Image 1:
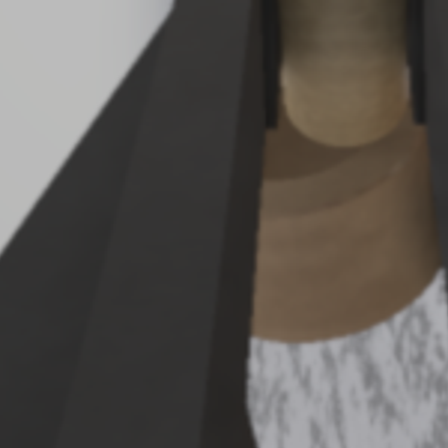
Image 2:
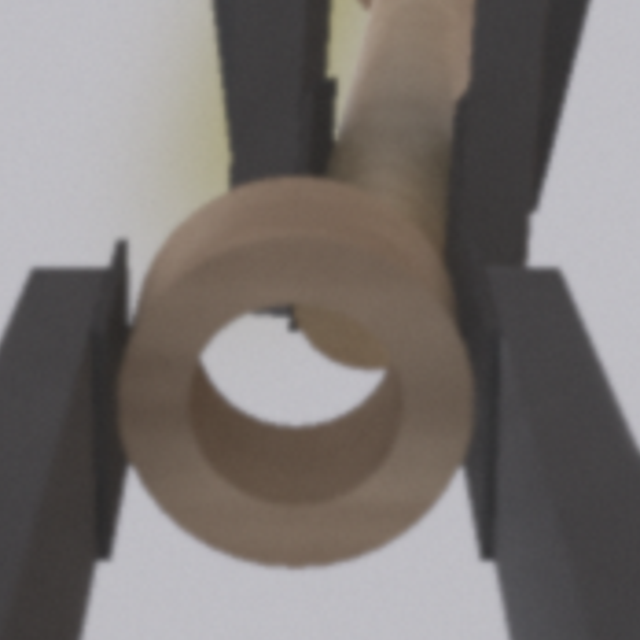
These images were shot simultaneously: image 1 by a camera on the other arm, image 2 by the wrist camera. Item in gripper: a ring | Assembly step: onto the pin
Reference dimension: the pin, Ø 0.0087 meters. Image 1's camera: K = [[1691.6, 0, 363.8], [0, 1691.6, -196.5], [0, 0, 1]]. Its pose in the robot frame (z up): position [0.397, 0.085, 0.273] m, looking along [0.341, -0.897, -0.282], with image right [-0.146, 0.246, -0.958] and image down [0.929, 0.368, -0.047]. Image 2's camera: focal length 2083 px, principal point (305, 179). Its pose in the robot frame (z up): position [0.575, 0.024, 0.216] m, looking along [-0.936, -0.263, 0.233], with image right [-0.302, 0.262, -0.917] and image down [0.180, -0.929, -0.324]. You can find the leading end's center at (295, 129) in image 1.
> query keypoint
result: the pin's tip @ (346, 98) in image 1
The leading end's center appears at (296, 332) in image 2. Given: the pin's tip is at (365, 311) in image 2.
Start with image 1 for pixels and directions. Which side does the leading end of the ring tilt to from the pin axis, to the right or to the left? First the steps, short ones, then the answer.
Leading end at (295, 129)
10 mm back along its center line: (319, 238)
If it were straight, that would be at (301, 215)
The difference has a component of 17.5 px to the right
At about 13.26 px/mm, that's 17.5 / 13.26 = 1.3 mm
Its back end leans asin(1.3 / 10) = 7° that way, so its leading end points to the left
Final answer: Left
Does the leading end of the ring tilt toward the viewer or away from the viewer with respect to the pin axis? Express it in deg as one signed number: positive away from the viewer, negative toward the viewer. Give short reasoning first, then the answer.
Leading end at (295, 129)
10 mm back along its center line: (319, 238)
If it were straight, that would be at (301, 215)
The difference has a component of 27.2 px toward the viewer
At about 10.91 px/mm, that's 27.2 / 10.91 = 2.5 mm
Its back end leans asin(2.5 / 10) = 14° that way, so its leading end points away from the viewer
Final answer: 14
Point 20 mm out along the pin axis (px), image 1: (352, 267)
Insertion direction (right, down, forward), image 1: [-0.02, -0.78, -0.63]
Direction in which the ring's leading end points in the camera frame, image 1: [-0.16, -0.89, -0.42]
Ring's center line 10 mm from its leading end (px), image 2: (296, 397)
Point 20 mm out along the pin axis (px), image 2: (320, 526)
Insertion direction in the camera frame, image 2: [0.14, -0.50, 0.86]
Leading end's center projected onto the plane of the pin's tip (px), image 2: (303, 304)
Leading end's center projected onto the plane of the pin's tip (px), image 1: (293, 102)
